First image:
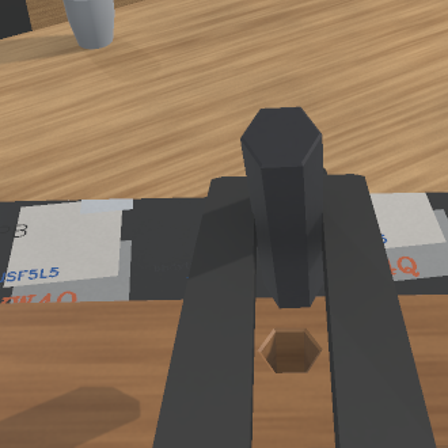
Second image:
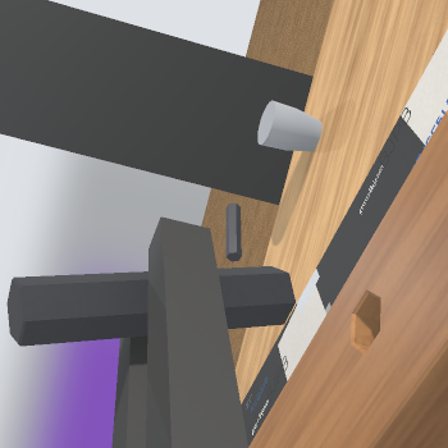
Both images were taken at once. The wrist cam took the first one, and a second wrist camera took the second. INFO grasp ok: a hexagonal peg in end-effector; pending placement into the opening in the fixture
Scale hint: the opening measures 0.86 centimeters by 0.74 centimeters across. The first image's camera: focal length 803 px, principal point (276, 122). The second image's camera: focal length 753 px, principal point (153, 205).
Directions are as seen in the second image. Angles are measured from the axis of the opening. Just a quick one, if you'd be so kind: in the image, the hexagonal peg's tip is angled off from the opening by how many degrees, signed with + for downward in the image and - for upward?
-14°
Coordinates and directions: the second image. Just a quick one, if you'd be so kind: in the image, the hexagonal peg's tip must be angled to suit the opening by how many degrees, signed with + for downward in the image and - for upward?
+14°
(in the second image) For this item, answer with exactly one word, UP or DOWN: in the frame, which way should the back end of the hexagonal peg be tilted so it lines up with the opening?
UP
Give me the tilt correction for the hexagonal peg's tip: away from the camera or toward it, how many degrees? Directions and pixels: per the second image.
Toward the camera, 15°
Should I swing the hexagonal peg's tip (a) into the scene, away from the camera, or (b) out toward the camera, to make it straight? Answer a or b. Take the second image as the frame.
b
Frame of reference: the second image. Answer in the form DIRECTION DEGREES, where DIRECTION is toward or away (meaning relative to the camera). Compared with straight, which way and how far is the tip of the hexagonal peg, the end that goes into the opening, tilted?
away 15
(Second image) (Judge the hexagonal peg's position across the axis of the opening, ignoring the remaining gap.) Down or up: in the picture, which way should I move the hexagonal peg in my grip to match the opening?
down
